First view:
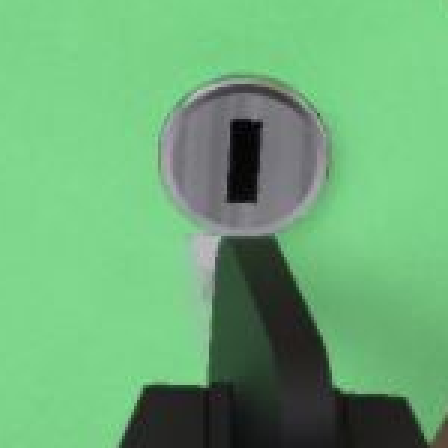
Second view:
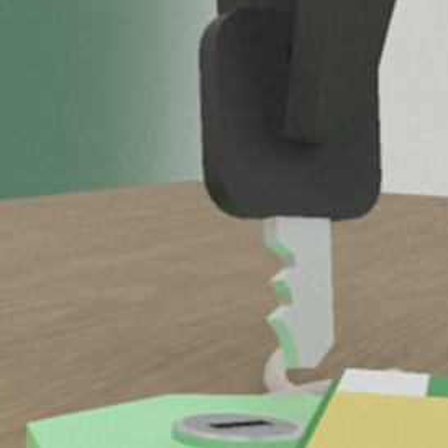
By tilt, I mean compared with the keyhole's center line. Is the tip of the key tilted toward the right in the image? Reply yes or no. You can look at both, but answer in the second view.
yes
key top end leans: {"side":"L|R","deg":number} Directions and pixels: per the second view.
{"side":"L","deg":5}
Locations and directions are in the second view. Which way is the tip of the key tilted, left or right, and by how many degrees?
Right, 5 degrees
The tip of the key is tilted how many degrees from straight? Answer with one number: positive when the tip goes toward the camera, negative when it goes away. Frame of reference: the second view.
+10°
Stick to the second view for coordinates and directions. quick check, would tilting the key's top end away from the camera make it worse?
yes
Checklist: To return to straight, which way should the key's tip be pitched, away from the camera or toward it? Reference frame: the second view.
The tip should be pitched 10° away from the camera.
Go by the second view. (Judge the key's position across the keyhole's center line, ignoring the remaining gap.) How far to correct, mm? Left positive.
7.2 mm
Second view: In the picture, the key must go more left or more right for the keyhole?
More left
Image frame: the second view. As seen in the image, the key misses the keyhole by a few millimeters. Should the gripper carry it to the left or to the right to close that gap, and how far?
To the left, 7.2 mm
